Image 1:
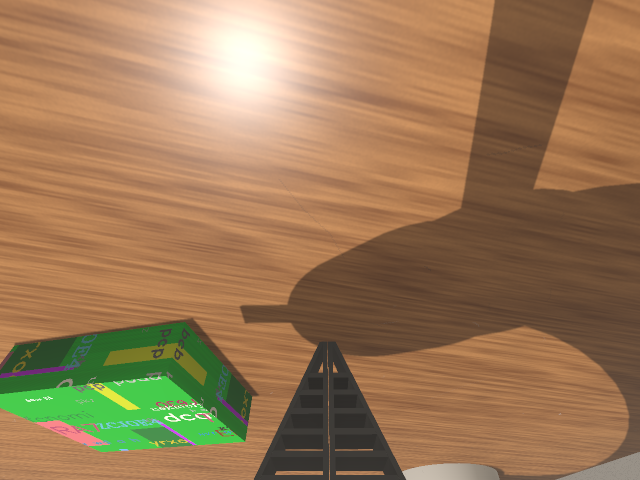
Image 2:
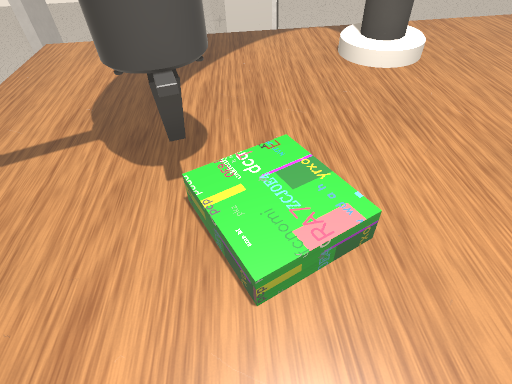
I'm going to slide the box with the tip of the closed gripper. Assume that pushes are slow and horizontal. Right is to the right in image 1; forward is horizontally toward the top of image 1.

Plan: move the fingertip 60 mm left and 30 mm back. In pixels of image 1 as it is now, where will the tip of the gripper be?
(188, 383)

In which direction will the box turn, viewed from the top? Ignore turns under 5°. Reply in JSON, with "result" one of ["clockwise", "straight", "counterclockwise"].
{"result": "straight"}

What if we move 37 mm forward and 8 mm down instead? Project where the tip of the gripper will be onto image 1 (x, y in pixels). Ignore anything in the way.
(329, 267)
